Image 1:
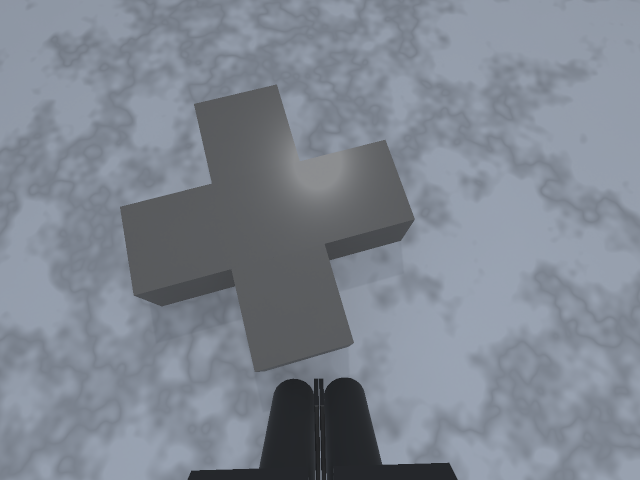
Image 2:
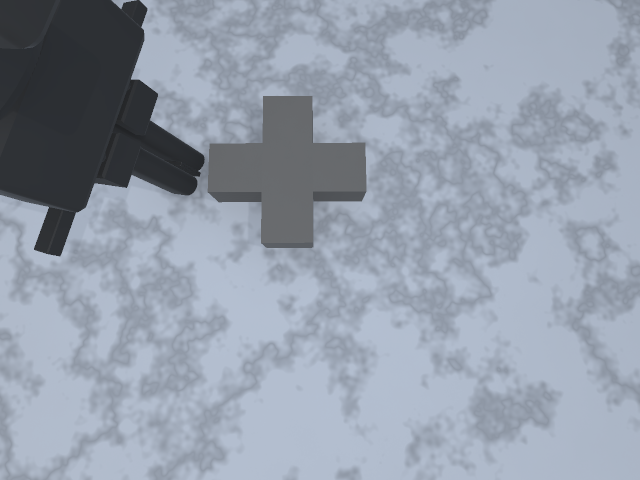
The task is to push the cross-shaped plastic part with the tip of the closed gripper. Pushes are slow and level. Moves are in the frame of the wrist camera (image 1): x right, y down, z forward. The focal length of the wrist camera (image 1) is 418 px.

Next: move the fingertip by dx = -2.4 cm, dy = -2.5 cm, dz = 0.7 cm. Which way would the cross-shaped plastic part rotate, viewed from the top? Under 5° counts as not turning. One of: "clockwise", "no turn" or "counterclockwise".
clockwise

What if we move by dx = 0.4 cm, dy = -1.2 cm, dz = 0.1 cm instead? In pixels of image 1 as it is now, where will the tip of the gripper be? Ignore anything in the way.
[331, 375]
